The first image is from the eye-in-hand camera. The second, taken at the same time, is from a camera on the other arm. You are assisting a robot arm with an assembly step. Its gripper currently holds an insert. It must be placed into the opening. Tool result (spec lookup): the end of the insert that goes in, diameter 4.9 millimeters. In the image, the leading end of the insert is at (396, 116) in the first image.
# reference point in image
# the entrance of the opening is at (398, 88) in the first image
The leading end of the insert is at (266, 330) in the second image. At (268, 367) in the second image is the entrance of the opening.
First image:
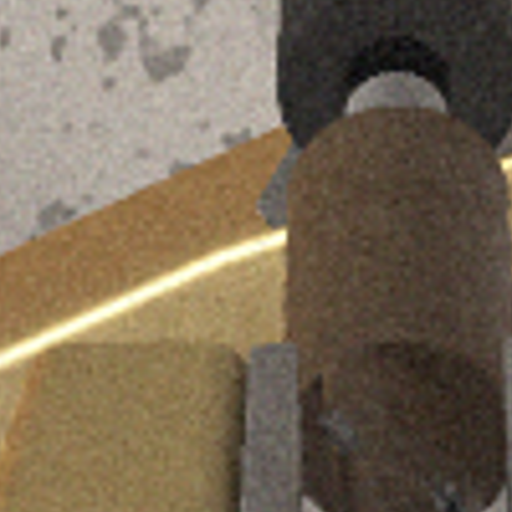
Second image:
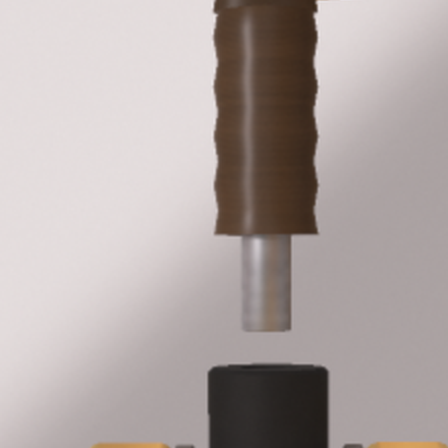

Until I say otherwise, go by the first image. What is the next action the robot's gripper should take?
It's lined up and straight, so slide it straight in.
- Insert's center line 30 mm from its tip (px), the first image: (402, 432)
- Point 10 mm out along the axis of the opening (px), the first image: (399, 180)
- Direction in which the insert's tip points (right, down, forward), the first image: [0.02, -0.43, 0.90]
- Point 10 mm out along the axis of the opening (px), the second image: (268, 264)
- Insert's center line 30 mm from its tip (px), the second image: (265, 21)
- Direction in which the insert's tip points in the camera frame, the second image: [0.00, 1.00, 0.05]
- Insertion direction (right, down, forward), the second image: [0.00, 1.00, 0.05]
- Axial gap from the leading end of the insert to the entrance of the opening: 3.6 mm
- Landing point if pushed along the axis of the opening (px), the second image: (266, 367)
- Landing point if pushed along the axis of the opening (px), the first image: (395, 85)
